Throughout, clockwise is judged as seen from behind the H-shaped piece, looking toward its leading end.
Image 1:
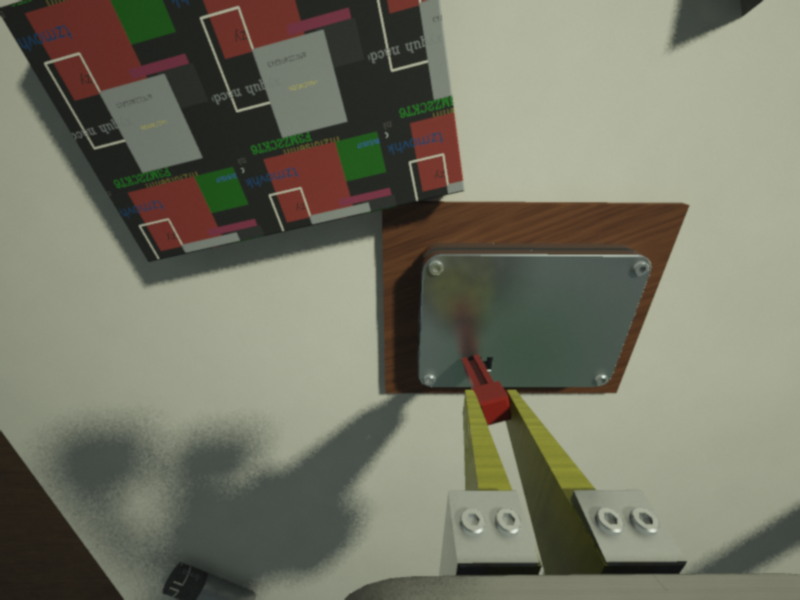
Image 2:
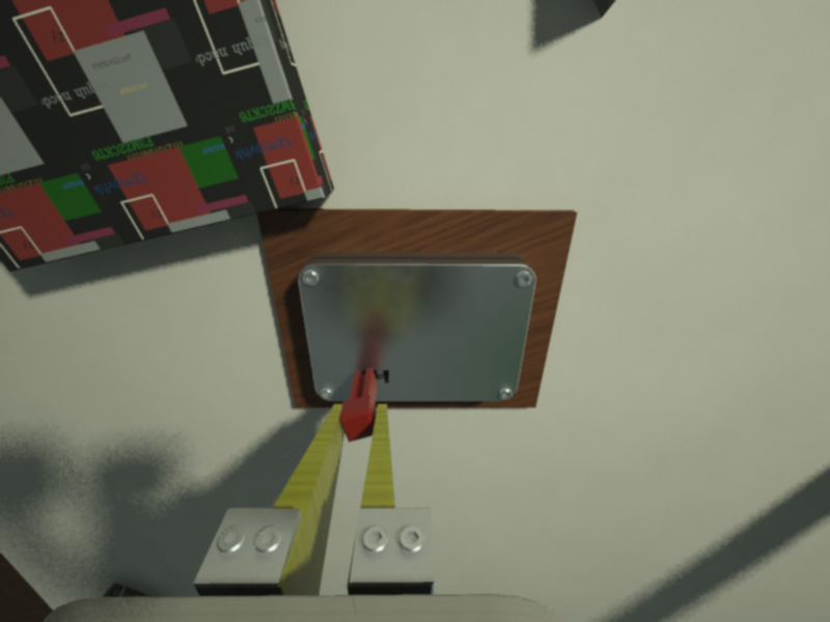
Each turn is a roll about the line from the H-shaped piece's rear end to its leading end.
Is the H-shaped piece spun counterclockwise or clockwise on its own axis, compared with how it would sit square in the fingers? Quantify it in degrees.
counterclockwise, 16°
